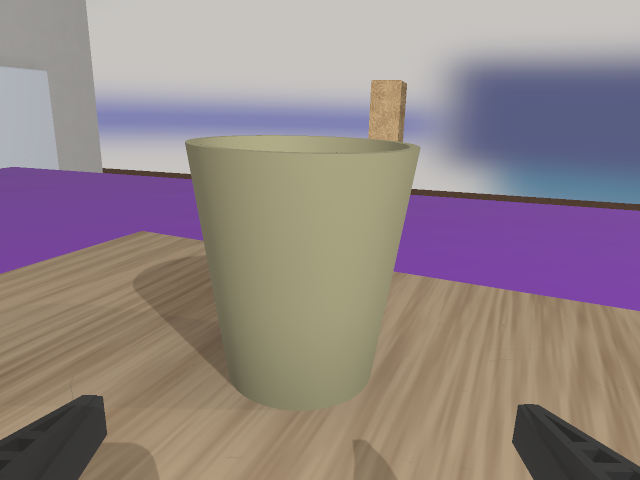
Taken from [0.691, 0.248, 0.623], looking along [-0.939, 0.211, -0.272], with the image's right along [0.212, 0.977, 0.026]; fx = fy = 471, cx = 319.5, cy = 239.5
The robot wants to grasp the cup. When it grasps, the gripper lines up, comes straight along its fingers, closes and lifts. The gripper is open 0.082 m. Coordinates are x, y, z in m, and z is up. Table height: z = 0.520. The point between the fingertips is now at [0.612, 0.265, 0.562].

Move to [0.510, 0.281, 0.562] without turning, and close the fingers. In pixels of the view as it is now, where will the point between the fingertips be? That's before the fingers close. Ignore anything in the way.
[300, 261]

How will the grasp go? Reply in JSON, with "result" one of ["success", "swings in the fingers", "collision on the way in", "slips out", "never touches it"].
{"result": "success"}
